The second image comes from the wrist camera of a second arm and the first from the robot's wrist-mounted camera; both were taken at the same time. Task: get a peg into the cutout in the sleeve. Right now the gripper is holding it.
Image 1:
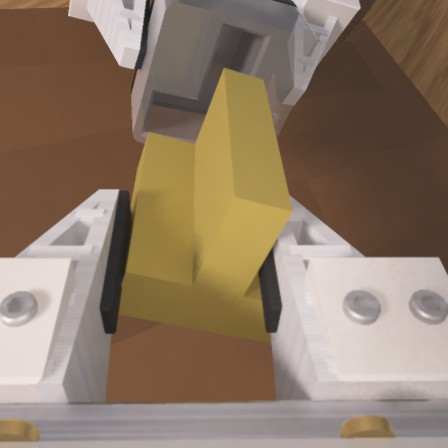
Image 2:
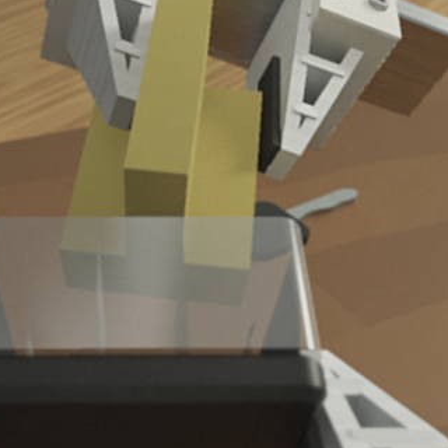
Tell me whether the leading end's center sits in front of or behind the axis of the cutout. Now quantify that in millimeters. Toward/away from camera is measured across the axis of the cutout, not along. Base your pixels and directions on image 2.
Behind, 3 mm
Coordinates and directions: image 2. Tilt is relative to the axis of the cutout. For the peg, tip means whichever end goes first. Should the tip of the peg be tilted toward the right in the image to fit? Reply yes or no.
yes
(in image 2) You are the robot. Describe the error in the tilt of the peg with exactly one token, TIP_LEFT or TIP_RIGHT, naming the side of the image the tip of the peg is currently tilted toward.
TIP_LEFT
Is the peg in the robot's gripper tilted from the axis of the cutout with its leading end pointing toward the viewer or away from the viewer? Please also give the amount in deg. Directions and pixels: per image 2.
Away, 1.8°
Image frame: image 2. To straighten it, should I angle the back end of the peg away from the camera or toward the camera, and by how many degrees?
Away from the camera, 1.8 degrees
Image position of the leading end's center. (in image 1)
[219, 133]
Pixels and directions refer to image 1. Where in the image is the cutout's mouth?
[223, 93]
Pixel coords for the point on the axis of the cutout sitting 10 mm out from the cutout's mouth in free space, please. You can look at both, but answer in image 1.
[229, 116]
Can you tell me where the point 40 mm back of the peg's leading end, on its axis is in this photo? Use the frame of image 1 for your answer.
[226, 262]
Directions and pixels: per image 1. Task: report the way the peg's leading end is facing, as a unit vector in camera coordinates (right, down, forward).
[0.00, -0.62, 0.78]
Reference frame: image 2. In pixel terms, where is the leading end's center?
[154, 242]
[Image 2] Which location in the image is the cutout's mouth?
[139, 309]
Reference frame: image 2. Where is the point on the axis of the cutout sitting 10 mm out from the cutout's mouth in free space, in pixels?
[138, 255]
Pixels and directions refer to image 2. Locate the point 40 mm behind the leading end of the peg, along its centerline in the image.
[180, 73]
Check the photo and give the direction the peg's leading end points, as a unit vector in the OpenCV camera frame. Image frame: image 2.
[-0.13, 0.87, -0.48]
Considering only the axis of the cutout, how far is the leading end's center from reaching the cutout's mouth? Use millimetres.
15 mm
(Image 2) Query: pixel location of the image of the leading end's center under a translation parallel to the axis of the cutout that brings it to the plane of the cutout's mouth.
[156, 318]
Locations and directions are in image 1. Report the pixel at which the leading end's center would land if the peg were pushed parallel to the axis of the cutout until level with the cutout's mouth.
[210, 99]
